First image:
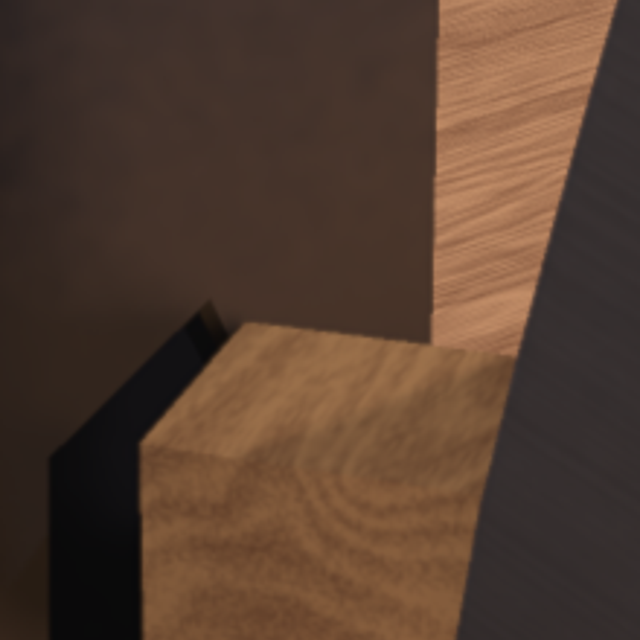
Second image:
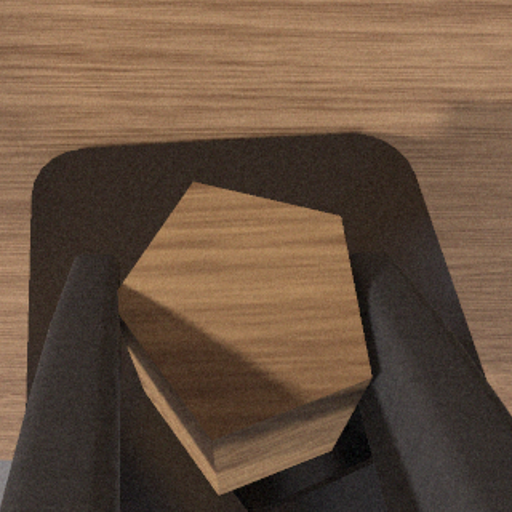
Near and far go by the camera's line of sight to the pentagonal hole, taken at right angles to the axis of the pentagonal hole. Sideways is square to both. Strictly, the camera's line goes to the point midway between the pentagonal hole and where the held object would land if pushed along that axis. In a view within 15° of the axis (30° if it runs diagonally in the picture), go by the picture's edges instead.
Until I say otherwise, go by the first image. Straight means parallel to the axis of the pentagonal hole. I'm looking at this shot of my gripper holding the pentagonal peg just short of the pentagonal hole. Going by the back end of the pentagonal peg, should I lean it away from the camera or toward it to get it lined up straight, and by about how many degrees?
Toward the camera, 4°

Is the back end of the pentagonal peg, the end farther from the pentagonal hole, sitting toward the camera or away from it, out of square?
Away from it

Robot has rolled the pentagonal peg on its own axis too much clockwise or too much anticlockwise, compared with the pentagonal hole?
clockwise

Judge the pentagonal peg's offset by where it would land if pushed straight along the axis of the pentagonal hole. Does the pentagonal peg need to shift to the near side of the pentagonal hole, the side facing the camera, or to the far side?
near

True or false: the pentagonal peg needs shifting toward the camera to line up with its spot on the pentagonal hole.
True

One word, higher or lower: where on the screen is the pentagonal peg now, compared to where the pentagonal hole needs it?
higher

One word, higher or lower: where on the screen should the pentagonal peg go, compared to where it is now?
lower

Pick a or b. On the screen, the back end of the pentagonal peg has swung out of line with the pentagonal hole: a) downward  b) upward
b

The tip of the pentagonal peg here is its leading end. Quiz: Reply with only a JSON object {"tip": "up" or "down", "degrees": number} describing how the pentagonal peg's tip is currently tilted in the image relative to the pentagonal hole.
{"tip": "down", "degrees": 5}

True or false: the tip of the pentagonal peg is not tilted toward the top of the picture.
True
